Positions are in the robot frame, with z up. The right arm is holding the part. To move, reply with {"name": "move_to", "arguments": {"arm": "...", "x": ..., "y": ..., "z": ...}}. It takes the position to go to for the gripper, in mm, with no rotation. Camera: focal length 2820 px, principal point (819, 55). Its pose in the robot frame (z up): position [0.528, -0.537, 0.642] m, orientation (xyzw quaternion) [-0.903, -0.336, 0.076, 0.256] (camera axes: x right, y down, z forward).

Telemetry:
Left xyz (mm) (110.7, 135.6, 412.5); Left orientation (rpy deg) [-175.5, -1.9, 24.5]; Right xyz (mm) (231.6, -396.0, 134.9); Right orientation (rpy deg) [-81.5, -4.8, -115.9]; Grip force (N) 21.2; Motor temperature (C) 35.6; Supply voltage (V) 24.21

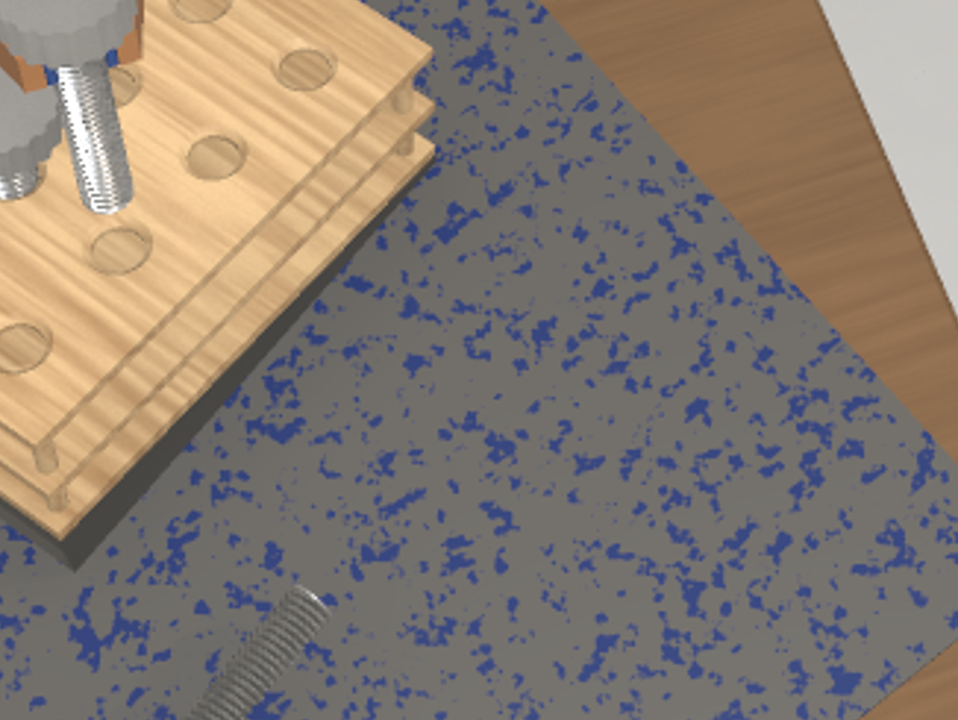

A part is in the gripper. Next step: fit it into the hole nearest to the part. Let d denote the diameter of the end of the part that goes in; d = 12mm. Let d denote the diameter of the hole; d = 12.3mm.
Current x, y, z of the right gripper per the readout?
(231.6, -396.0, 134.9)
